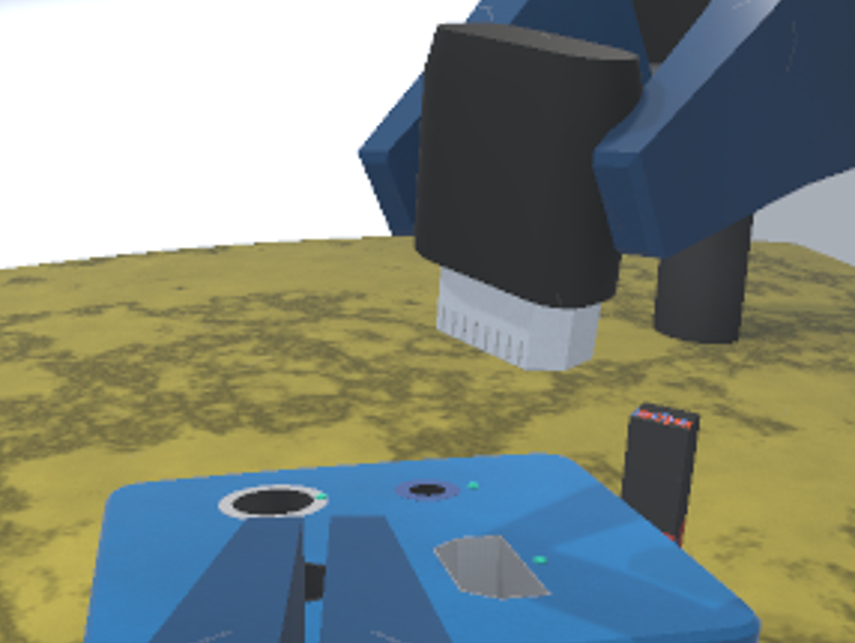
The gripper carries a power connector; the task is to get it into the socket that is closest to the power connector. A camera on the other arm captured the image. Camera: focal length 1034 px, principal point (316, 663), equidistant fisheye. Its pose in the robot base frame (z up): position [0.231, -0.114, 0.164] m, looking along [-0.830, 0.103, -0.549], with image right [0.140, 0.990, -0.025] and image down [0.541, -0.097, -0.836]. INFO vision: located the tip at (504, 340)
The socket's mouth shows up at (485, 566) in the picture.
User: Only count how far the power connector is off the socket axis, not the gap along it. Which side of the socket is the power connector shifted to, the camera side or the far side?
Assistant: The far side, 2 mm.
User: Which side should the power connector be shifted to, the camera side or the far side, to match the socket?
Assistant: The camera side, 2 mm.
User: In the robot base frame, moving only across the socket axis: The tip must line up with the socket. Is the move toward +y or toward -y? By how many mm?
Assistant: -y, 3 mm
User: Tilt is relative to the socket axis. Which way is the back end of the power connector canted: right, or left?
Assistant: It's canted right.
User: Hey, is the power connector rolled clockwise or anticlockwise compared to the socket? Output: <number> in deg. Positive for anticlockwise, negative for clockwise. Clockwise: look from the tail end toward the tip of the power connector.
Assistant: 34.0
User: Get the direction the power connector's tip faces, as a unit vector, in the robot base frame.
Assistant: [-0.17, -0.01, -0.98]
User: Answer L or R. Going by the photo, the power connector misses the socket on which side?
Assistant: R
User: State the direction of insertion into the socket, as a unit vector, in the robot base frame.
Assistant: [0.10, 0.00, -1.00]
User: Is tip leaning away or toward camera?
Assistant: away
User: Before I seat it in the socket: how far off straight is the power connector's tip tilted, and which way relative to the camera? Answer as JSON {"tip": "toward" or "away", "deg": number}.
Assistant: {"tip": "away", "deg": 14.8}
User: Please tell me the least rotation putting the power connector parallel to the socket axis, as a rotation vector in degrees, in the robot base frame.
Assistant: [1, -16, 0]
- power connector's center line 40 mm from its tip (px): (534, 55)
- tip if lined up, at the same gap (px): (489, 342)
